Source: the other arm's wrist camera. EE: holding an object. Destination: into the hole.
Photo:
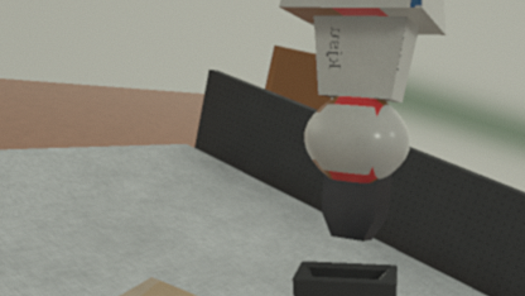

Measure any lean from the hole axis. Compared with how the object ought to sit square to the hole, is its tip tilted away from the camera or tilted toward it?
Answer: Toward it
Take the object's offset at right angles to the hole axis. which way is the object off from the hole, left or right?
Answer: right
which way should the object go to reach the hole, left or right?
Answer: left
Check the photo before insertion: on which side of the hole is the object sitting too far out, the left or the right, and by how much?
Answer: The right, 0.8 mm
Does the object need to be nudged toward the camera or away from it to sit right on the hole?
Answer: Toward it
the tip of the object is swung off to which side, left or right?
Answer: left
